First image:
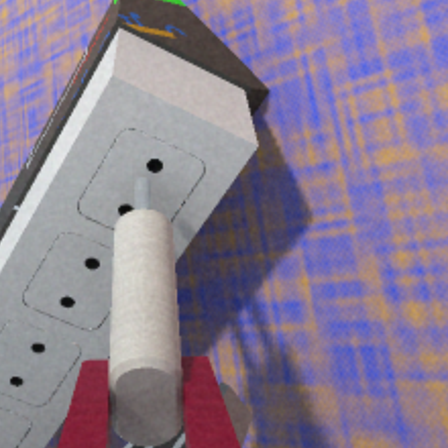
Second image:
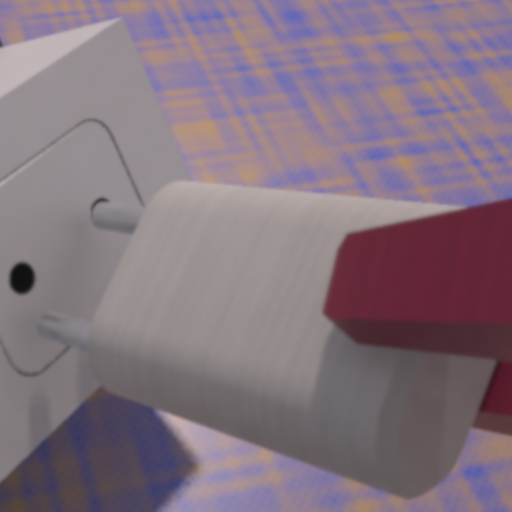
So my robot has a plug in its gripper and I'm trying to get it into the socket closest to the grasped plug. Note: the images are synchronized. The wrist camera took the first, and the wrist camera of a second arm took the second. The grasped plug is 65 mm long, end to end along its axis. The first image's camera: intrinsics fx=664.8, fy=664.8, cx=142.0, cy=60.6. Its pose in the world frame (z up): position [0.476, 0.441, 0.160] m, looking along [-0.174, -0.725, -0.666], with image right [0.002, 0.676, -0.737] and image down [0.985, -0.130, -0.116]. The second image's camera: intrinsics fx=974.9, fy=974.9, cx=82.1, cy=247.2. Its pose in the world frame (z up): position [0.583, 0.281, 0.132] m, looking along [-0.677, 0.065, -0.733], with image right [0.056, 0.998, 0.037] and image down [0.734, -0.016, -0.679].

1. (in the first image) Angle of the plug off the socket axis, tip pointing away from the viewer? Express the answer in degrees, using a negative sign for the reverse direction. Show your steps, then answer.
If it were straight, the plug would be seen about 37° from end-on
It's seen about 42° from end-on
Its tail end leans 42 - 37 = 5° away from the viewer, so its tip points toward the viewer
So: -5
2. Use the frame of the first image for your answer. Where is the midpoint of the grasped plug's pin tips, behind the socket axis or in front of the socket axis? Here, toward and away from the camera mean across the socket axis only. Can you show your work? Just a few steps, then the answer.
The first image: tip at (143, 205), socket at (140, 188)
The second image: tip at (73, 269), socket at (63, 244)
Let g be the gap along the axis, d the offset away from the first image's camera, and s the offset to the right in the first image
s ≈ 1.3 mm
In the first image it looks 4.9 mm out along the axis: 0.58 g + 0.82 d = 4.9
In the second image it looks 1.6 mm out along the axis: 0.63 g - 0.4 d + 0.67 s = 1.6
Solving: g = 3.4 mm, d = 3.6 mm
So: Behind
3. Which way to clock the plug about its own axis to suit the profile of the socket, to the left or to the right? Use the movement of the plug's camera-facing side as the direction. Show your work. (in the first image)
Across its tip, its midline runs from (136, 205) to (150, 205)
Matched to the socket, that would run from (137, 202) to (149, 207)
So it's rolled about 29° to the left
So: Right
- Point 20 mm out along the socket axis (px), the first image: (138, 230)
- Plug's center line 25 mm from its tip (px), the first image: (144, 268)
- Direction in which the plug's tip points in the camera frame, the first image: [-0.01, -0.50, 0.86]
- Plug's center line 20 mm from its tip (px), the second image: (162, 288)
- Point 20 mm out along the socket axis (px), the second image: (152, 246)
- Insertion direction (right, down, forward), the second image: [-0.64, -0.01, 0.77]
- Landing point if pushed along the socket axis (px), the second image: (59, 268)
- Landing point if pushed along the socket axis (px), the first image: (144, 198)
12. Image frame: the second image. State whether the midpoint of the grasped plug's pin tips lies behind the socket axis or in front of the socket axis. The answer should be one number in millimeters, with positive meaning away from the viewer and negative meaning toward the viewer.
-0.6
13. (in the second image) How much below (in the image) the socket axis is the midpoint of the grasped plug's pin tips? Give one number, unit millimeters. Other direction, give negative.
+3.8
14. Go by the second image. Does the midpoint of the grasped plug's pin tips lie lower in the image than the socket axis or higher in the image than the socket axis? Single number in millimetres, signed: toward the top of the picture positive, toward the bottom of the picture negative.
-3.8
